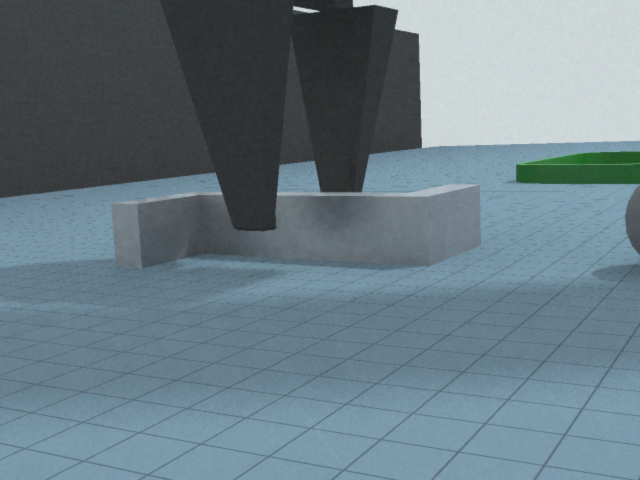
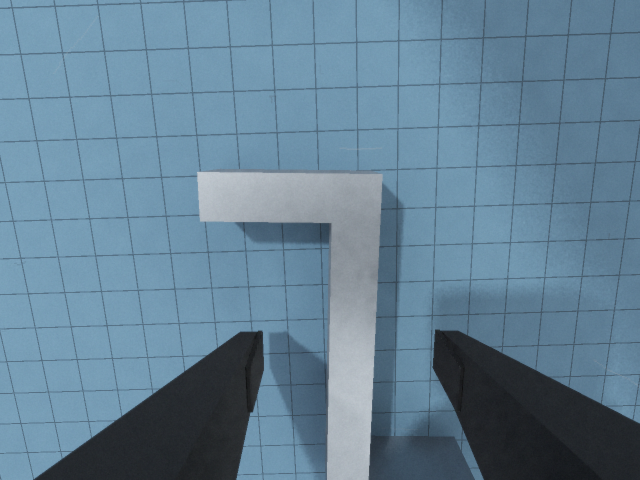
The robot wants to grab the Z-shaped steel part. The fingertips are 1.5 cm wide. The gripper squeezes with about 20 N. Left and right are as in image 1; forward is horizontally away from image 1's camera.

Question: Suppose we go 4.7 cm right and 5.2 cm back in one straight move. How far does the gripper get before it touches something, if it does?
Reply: About 4.2 cm
